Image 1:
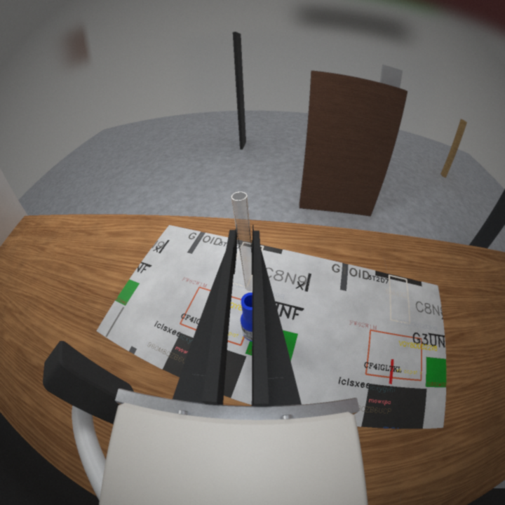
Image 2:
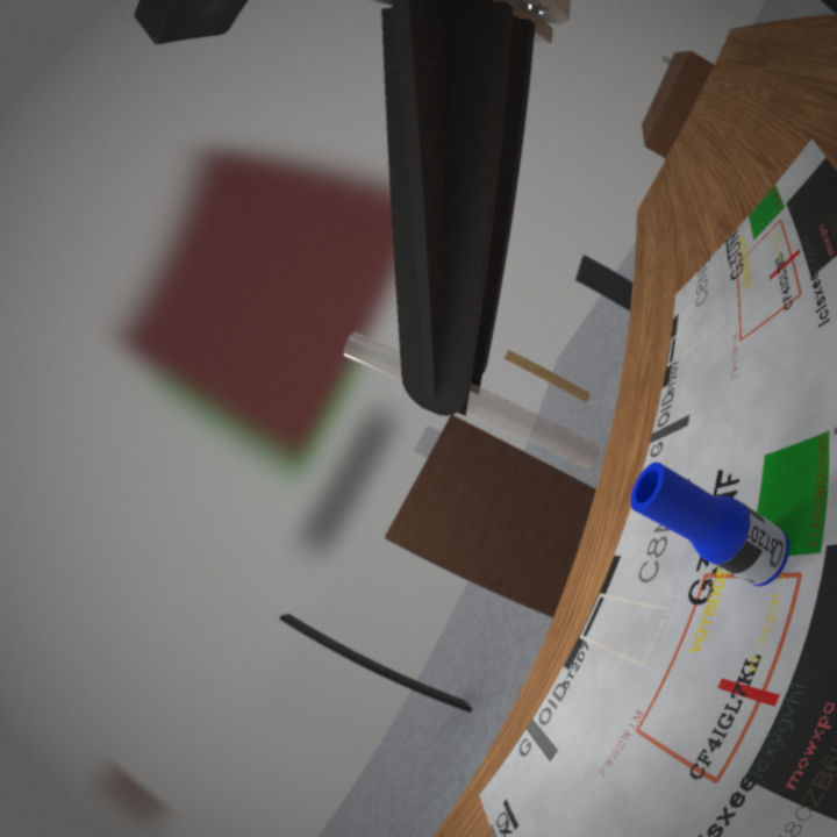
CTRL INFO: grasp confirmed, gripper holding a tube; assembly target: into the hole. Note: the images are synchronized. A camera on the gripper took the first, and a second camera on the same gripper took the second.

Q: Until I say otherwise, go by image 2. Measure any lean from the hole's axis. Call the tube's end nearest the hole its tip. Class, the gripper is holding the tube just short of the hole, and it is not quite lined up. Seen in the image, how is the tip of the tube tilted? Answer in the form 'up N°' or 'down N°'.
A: up 2°
